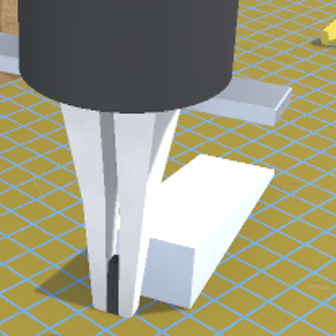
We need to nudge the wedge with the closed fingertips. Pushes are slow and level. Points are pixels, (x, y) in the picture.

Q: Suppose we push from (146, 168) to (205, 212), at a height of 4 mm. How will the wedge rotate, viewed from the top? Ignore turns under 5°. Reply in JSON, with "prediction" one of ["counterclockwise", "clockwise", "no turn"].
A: {"prediction": "clockwise"}
